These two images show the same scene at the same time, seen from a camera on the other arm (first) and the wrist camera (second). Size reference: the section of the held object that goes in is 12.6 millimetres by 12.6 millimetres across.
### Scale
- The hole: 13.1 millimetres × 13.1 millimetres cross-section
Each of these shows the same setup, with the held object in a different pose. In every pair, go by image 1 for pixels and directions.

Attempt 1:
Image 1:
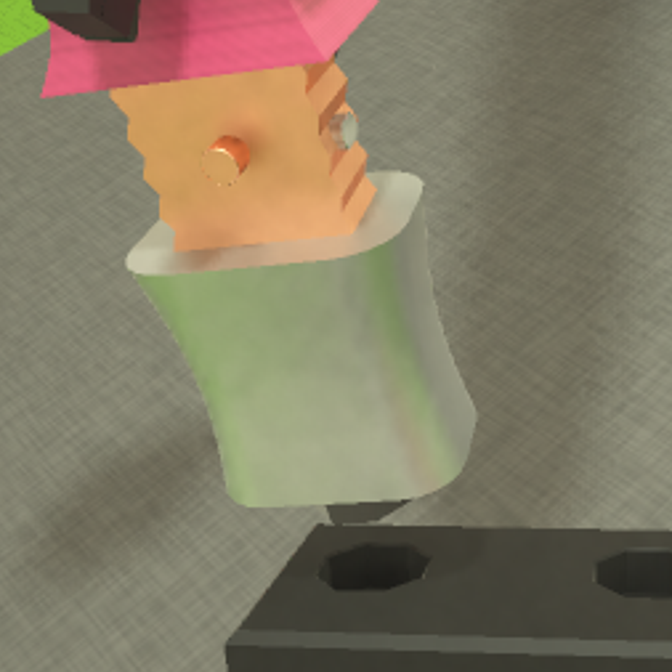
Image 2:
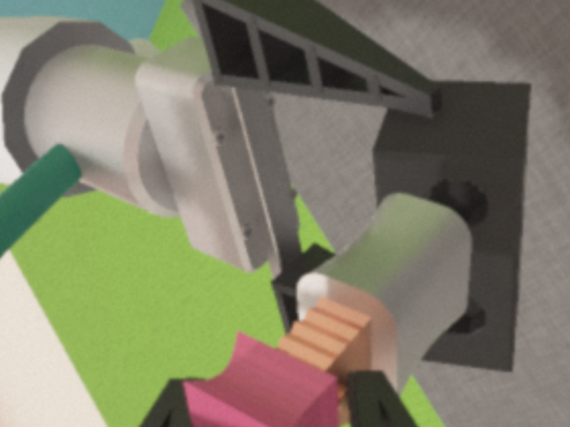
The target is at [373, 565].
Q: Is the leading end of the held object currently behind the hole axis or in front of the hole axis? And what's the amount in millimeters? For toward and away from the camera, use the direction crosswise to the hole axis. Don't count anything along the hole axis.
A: In front, 2.6 mm
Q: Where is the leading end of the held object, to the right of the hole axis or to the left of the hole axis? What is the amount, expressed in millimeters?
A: 0.0 mm
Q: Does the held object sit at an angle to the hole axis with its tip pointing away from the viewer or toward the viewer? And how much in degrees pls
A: Away, 16°
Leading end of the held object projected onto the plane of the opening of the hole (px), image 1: [374, 574]
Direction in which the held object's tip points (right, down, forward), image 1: [0.14, 0.79, 0.59]

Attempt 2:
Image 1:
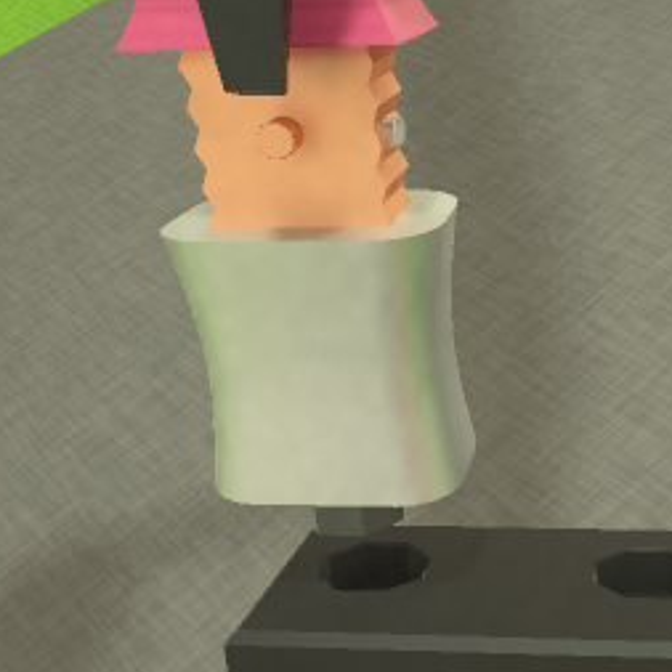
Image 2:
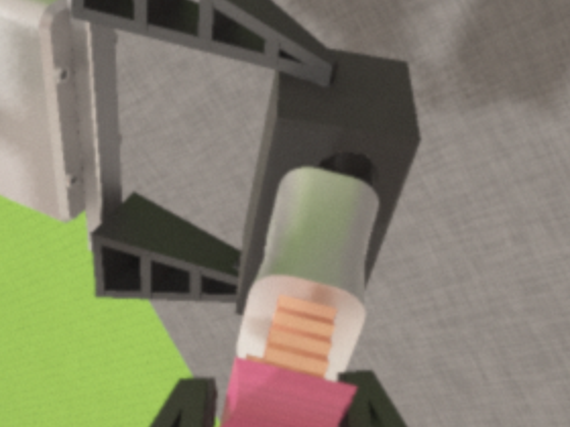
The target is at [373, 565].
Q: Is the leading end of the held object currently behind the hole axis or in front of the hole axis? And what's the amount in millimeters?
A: In front, 4.8 mm
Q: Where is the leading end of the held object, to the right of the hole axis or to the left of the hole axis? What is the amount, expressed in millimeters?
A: Left, 1.5 mm
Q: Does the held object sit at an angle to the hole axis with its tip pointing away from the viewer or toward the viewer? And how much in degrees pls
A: Away, 8°
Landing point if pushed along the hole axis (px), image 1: [363, 583]
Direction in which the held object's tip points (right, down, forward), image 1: [0.03, 0.89, 0.46]

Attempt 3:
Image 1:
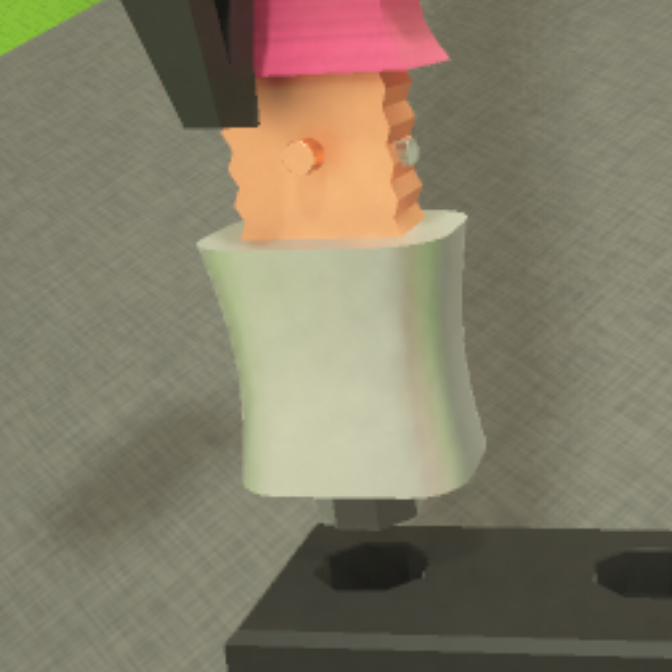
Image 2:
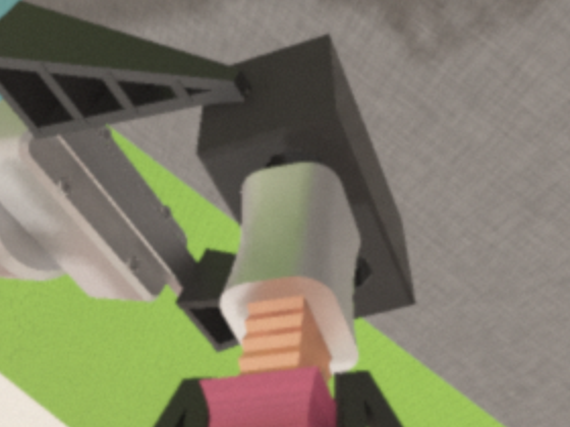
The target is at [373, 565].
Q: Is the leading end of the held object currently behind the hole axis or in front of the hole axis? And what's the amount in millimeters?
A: Behind, 1.9 mm
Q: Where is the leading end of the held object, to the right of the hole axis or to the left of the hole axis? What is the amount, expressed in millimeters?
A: Right, 0.6 mm
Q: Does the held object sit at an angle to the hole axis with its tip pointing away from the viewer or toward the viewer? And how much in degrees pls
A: Away, 4°
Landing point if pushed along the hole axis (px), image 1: [378, 558]
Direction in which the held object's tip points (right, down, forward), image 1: [0.05, 0.92, 0.40]

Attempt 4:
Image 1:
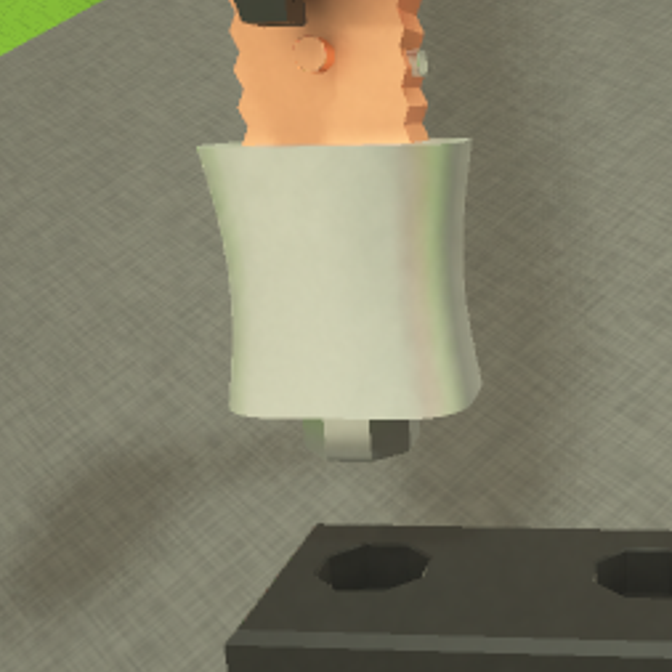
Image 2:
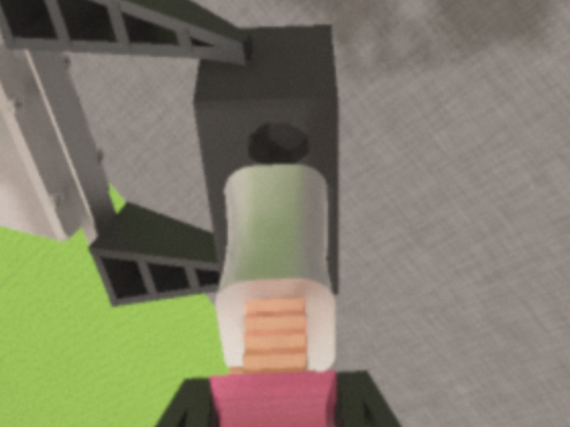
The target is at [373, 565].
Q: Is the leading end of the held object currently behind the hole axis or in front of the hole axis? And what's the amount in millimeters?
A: 0.0 mm
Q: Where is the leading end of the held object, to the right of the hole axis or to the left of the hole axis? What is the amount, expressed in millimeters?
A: 0.0 mm
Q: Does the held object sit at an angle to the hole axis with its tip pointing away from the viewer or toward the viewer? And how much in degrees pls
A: 0°
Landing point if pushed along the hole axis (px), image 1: [373, 565]
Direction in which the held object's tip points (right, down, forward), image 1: [0.01, 0.95, 0.32]

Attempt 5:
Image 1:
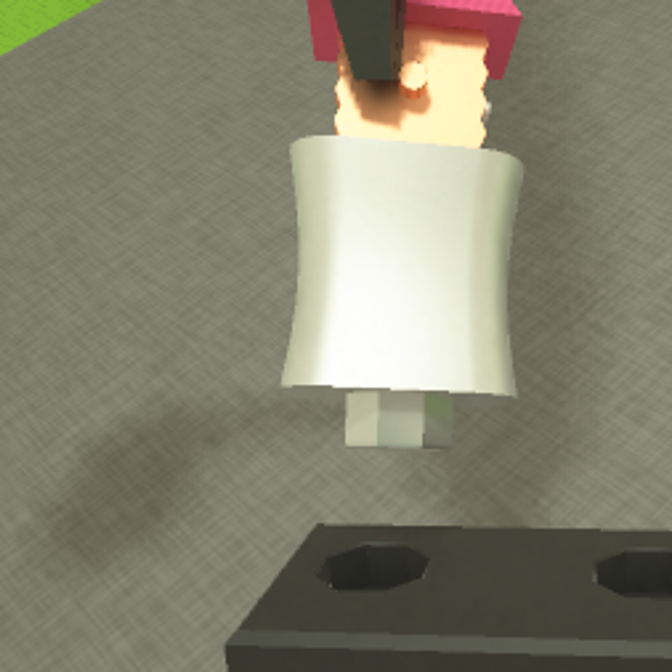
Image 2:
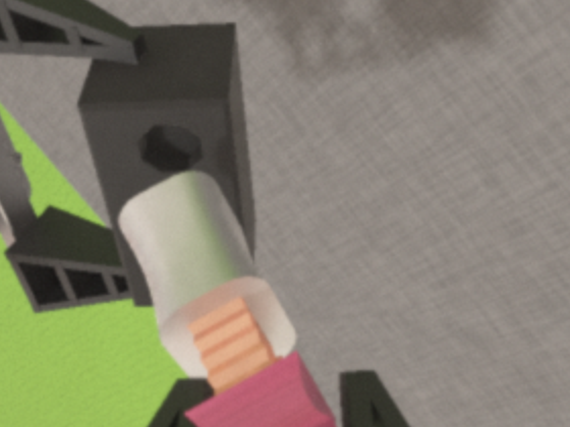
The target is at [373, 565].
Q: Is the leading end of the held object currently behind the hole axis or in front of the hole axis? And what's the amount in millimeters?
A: Behind, 0.9 mm
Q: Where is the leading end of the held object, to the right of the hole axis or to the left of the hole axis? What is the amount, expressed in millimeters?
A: Right, 4.0 mm
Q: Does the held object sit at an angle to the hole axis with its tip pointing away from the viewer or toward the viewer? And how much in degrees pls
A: Toward, 21°
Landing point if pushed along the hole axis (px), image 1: [405, 559]
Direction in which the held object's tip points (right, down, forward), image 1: [-0.03, 1.00, -0.06]

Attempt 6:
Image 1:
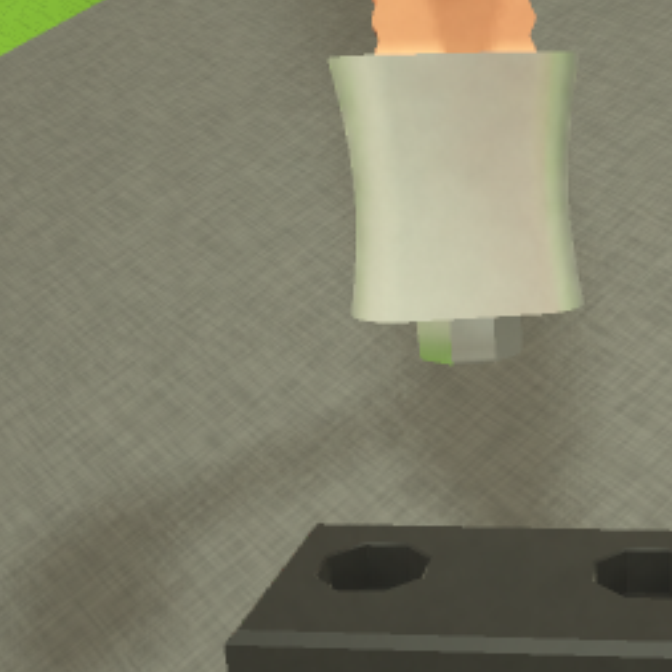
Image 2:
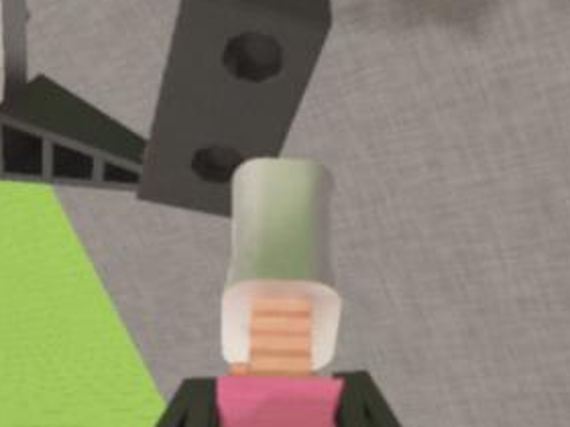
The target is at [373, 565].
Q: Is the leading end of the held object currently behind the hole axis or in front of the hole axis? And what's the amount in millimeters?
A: Behind, 7.5 mm
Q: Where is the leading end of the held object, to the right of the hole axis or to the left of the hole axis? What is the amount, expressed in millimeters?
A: Right, 13.5 mm
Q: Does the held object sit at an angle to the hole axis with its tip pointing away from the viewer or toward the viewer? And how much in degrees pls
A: 0°
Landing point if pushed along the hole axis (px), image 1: [477, 532]
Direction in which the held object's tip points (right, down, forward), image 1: [0.03, 0.95, 0.32]
